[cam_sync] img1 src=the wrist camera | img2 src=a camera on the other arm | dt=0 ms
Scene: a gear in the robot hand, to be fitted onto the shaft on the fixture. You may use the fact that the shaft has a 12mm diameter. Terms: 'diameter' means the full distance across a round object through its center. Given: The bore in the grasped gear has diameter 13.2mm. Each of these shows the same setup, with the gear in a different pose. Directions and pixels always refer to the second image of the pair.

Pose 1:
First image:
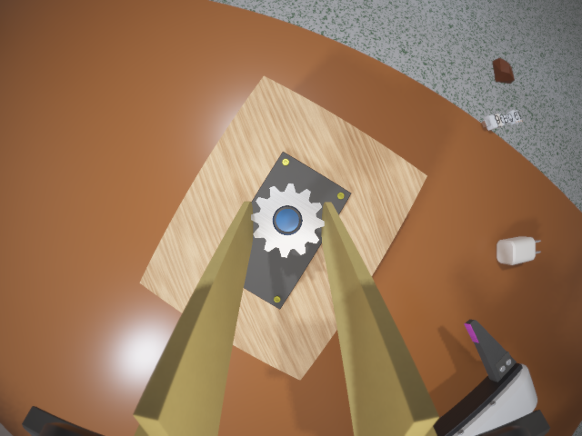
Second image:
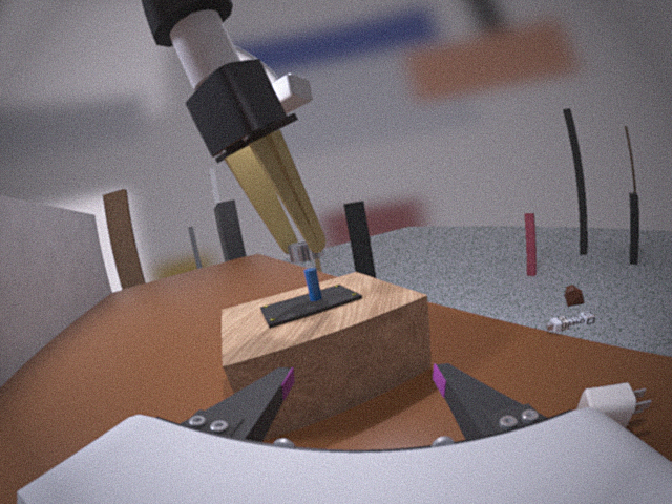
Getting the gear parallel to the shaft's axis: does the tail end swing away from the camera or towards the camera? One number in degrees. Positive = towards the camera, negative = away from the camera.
0
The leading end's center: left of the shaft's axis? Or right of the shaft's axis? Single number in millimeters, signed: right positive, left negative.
0.0
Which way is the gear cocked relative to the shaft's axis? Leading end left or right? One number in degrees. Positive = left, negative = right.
0
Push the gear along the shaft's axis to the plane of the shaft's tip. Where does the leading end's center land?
(310, 269)

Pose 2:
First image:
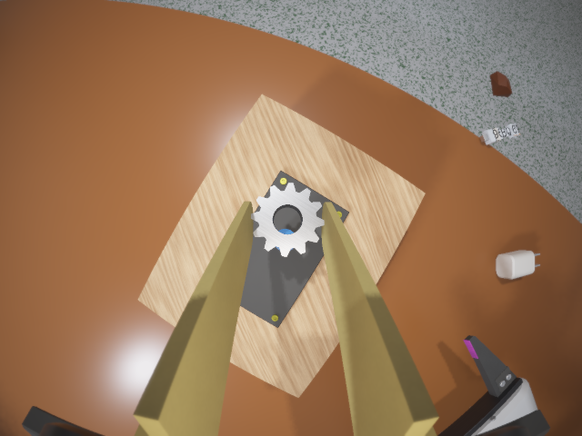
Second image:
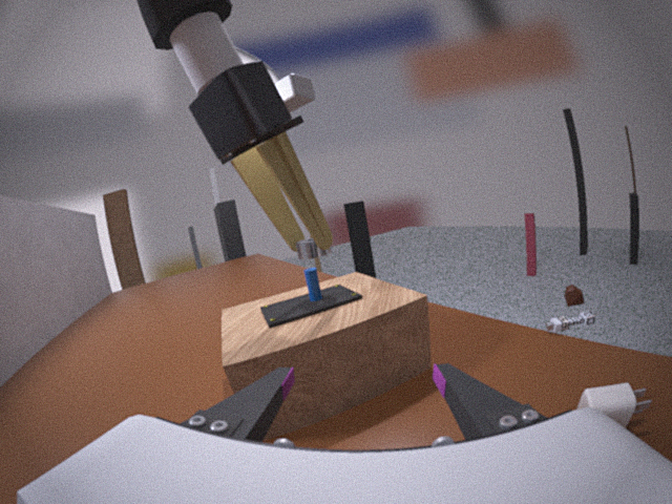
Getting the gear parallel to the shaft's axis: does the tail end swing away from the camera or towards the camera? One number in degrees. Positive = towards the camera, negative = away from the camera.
0
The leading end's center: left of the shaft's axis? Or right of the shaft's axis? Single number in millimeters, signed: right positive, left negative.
7.4
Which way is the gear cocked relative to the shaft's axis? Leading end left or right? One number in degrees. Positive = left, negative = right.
0
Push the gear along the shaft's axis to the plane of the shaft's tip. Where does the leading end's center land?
(317, 266)

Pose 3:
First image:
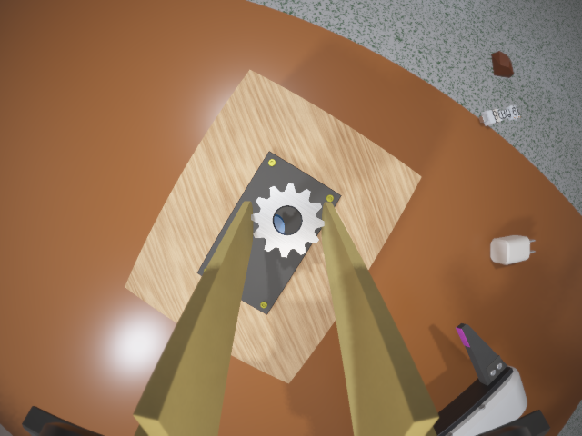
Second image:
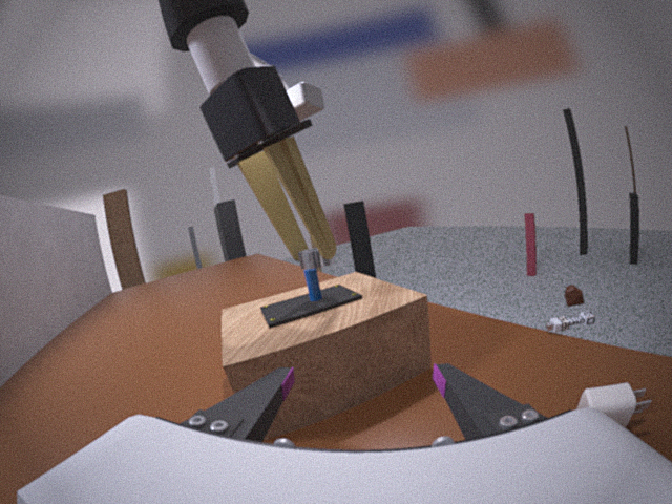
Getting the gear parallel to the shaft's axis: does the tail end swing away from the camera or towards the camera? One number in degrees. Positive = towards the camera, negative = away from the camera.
3
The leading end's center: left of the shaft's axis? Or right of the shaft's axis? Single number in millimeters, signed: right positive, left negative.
8.1
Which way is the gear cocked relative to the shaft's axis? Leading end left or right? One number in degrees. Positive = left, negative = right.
1
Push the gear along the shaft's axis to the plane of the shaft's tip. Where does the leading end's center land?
(318, 268)

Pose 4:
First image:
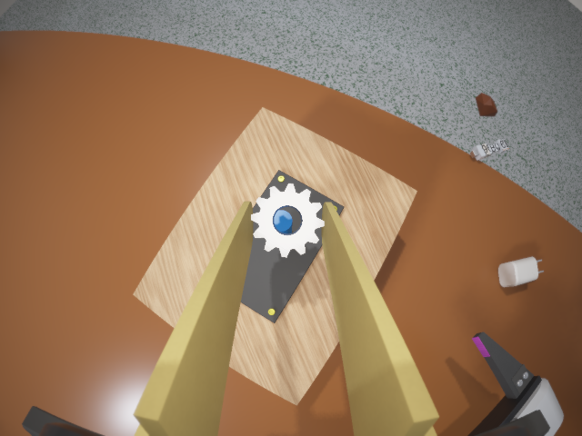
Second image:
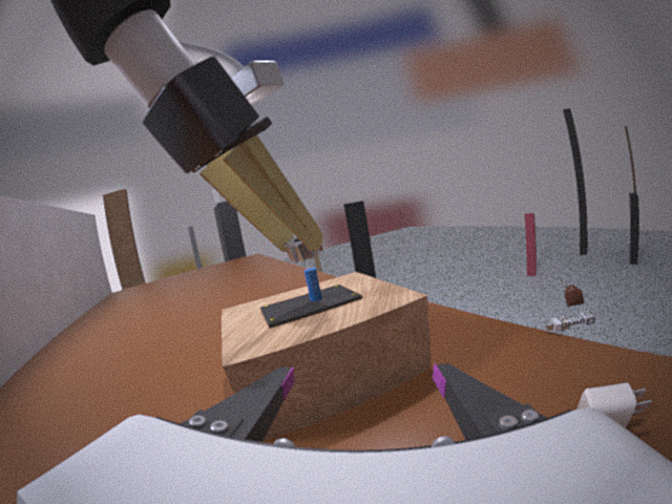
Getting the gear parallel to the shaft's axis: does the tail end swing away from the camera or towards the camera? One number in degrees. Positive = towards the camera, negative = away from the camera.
-11
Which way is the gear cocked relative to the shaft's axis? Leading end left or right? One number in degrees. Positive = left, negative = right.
-10
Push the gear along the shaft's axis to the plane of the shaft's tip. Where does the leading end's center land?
(310, 270)

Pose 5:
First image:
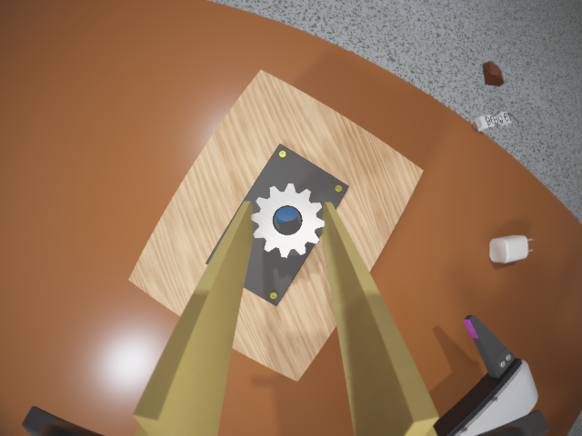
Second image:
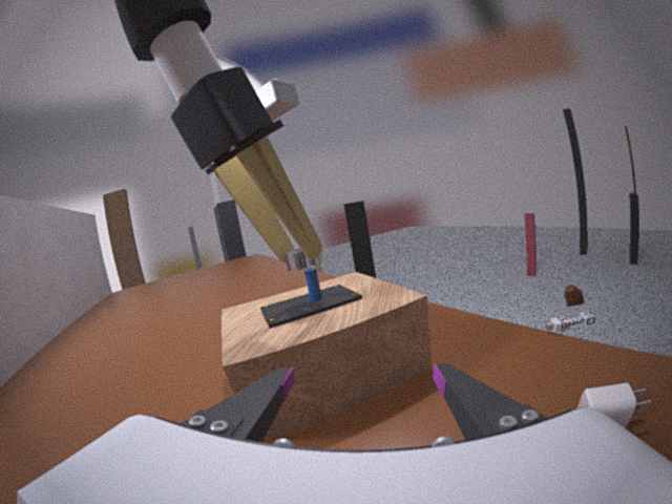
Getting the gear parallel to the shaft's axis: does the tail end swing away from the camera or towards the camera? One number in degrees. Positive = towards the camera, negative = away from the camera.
1
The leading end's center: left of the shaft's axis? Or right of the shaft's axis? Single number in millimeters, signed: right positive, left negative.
-3.8
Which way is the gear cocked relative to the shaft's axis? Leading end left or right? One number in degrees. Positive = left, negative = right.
-4
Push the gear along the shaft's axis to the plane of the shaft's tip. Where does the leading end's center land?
(306, 271)
